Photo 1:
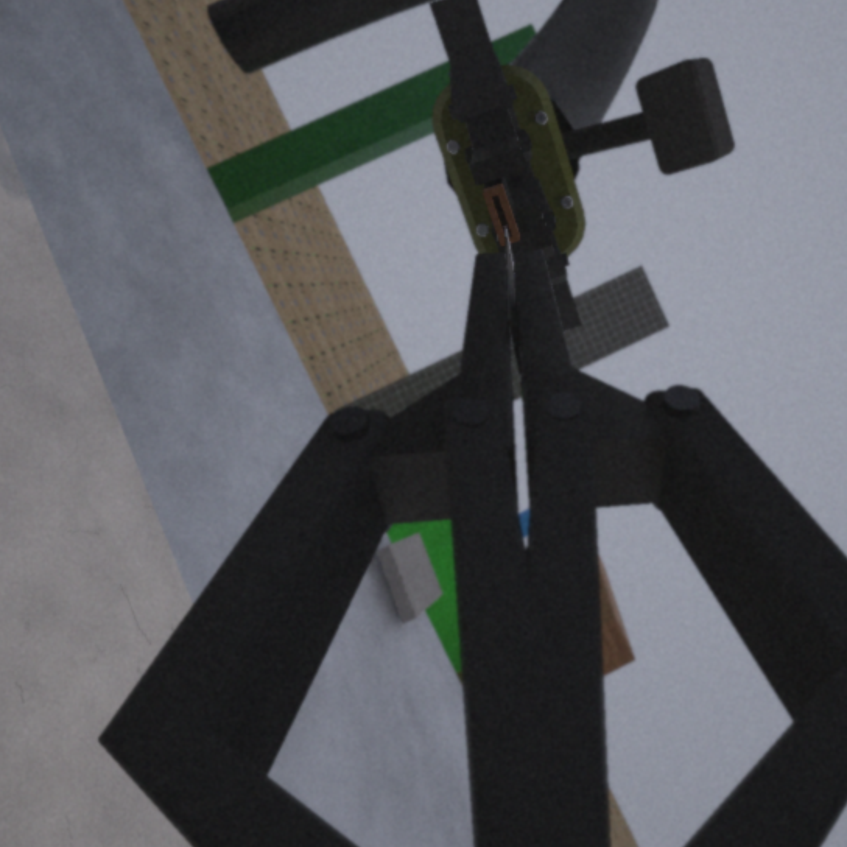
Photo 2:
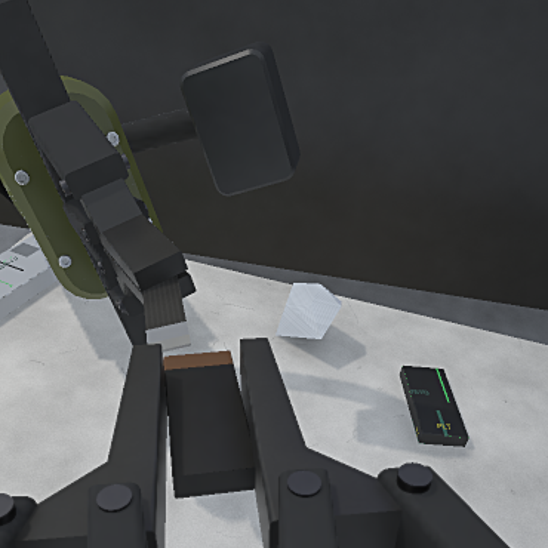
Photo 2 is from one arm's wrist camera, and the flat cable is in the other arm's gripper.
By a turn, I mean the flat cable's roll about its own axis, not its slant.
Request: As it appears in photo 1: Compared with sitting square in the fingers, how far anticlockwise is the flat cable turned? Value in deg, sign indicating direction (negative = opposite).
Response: 7

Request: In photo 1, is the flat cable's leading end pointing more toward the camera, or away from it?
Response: away

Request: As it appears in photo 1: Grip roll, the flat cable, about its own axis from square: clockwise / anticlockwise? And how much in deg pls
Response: 7° anticlockwise

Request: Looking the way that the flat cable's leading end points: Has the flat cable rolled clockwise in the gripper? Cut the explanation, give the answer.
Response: no

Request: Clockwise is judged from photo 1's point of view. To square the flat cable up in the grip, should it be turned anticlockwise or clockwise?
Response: clockwise
